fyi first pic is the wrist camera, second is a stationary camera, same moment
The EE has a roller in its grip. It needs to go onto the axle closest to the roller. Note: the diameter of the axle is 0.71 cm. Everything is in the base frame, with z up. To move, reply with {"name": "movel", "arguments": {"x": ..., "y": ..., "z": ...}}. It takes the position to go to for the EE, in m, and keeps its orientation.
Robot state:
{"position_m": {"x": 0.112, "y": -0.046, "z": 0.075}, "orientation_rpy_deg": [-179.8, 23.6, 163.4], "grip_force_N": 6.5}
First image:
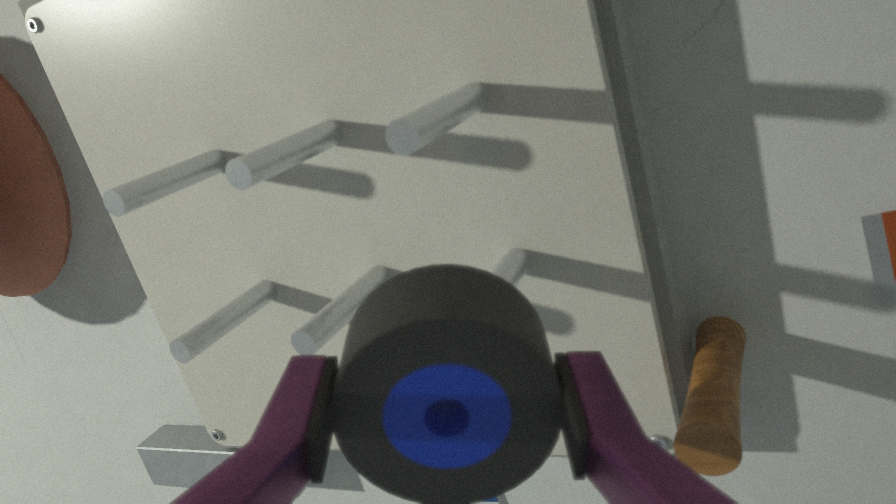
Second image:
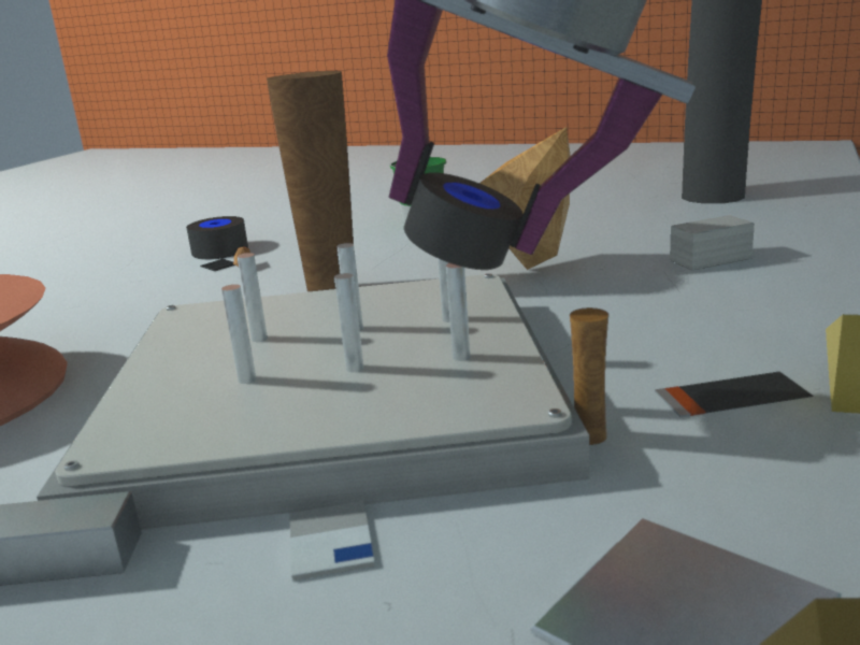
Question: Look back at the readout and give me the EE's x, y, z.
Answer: {"x": 0.112, "y": -0.046, "z": 0.075}
